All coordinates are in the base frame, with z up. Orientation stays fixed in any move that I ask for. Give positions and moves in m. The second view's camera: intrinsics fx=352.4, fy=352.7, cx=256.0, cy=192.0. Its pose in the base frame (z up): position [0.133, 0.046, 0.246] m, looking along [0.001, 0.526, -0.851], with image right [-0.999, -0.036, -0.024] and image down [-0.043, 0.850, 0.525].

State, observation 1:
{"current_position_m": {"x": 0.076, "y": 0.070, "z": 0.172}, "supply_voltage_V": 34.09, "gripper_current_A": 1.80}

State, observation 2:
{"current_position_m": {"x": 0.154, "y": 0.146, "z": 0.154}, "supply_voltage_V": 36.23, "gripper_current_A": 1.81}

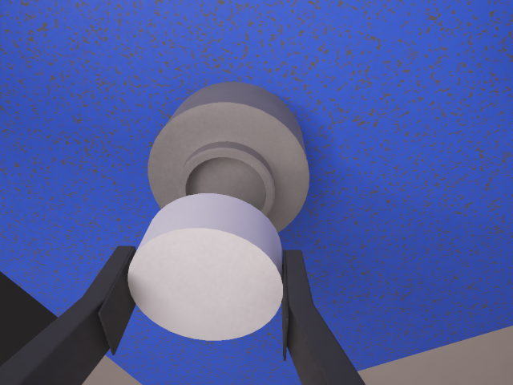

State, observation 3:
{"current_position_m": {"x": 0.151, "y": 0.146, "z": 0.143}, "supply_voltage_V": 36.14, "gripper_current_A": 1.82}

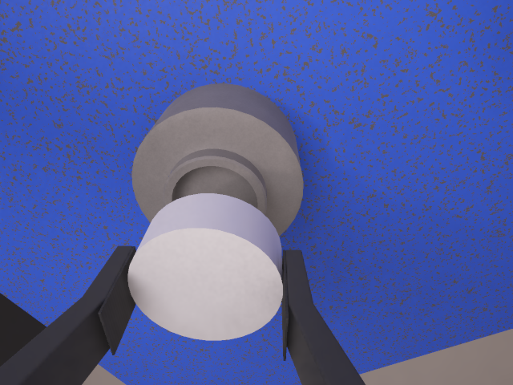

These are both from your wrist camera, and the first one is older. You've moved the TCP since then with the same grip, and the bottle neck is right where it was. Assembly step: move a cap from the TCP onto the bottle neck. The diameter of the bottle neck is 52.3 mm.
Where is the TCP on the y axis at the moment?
0.146
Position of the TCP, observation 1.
{"x": 0.076, "y": 0.070, "z": 0.172}
